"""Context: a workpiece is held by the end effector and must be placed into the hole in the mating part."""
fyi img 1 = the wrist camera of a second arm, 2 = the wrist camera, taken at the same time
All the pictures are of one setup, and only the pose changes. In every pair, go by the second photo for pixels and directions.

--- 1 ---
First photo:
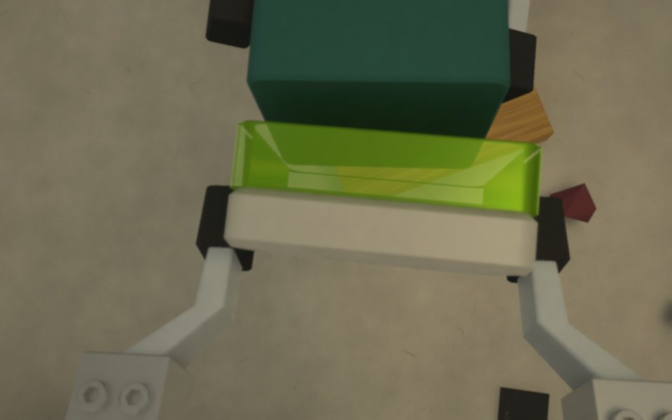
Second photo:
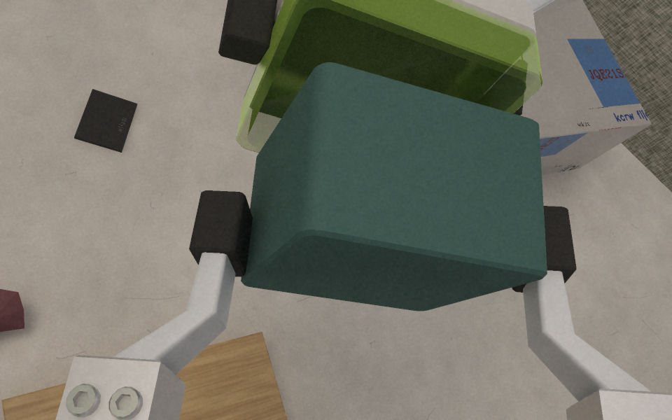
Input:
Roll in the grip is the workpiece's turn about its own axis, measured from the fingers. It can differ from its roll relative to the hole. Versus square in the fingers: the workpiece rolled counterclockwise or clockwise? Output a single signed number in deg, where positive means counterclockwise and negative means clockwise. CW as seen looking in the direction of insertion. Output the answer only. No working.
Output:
-24

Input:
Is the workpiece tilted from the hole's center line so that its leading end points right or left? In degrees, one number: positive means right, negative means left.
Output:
0

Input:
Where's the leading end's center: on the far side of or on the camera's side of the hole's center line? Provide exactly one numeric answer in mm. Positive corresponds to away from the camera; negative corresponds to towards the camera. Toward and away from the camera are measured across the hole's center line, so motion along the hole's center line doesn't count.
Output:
+1.0

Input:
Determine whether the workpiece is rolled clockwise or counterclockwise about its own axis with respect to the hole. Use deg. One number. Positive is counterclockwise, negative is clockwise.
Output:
0
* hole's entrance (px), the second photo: (374, 116)

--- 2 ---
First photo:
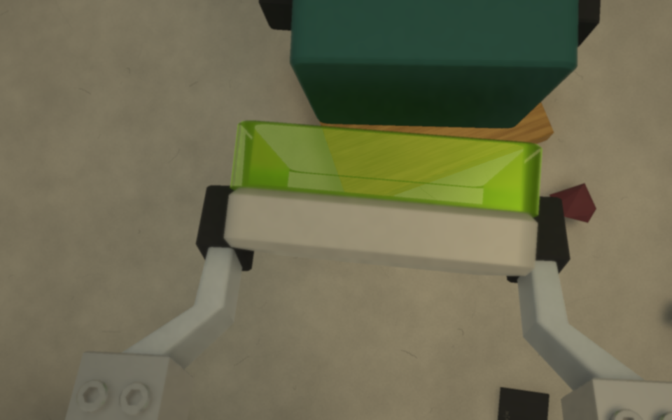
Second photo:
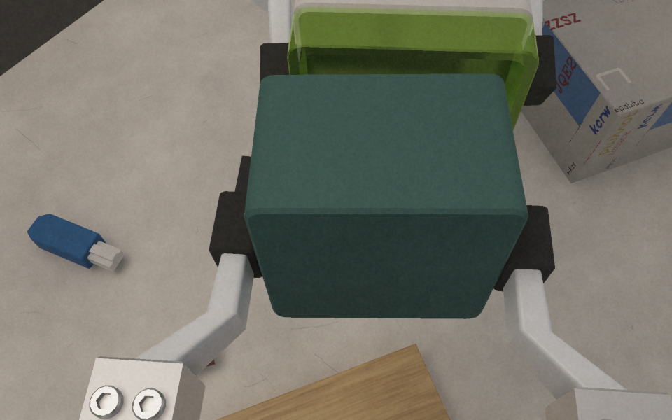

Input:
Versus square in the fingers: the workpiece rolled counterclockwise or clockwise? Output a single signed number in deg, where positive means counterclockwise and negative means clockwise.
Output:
0

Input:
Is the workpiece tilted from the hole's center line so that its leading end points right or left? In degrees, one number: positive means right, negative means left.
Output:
-3

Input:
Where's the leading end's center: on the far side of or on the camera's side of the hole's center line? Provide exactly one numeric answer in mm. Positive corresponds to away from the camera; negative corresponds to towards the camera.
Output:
-8.0

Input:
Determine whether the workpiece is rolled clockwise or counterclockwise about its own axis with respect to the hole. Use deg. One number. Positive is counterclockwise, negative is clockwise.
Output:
0
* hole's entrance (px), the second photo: (403, 128)
